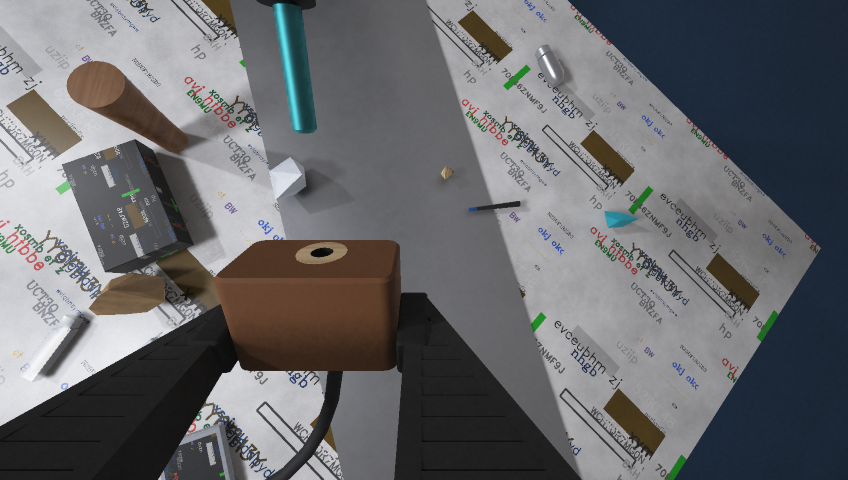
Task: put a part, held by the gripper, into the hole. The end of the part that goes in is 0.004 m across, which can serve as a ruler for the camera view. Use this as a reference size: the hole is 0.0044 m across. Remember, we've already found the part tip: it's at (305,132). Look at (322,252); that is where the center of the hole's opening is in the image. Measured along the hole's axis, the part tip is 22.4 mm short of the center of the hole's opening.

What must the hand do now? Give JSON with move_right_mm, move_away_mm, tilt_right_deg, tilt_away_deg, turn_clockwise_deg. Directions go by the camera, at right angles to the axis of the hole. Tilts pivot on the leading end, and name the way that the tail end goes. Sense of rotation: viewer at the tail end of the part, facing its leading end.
{"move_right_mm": -0.1, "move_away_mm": -0.1, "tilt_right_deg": 0, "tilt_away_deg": 0, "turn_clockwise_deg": 0}
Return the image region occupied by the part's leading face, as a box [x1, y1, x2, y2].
[296, 132, 313, 133]
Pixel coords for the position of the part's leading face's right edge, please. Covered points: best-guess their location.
(313,132)
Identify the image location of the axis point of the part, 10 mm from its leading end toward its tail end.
(295,65)
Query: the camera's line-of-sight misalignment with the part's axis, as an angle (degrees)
86 degrees
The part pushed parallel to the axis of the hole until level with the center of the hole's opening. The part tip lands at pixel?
(322,252)
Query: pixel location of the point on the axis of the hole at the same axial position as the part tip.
(304,132)
